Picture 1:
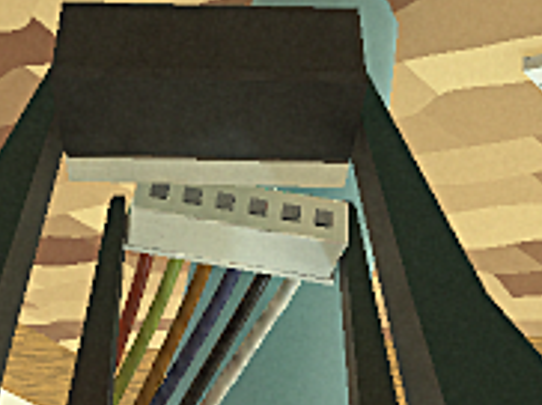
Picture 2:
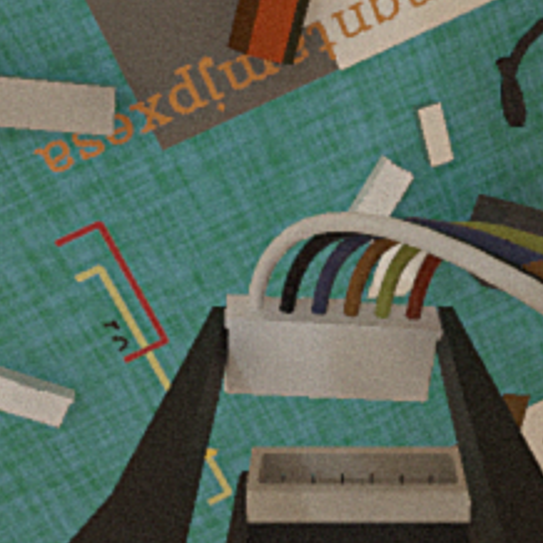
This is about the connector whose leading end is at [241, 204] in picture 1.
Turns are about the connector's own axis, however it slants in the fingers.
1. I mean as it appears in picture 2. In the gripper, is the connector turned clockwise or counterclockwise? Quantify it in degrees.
6° counterclockwise
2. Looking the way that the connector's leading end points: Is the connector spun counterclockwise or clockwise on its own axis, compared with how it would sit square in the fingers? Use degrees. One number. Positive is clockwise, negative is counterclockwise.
-6
